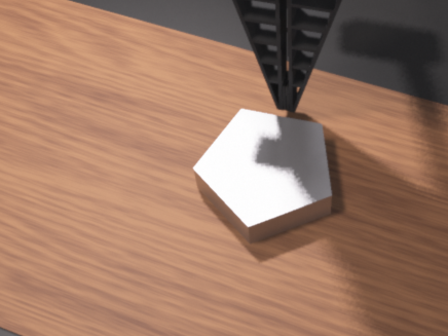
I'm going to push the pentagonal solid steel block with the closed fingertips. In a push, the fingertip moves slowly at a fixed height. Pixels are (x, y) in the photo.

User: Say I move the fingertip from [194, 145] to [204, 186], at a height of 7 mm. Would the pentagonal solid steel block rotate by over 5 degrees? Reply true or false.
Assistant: true
